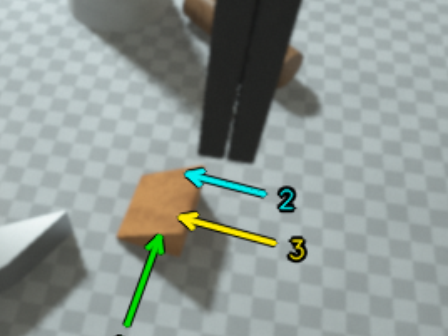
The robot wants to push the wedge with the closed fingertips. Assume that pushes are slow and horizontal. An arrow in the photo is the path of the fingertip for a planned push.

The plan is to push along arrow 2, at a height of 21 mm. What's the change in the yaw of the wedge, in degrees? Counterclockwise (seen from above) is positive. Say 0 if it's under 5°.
19
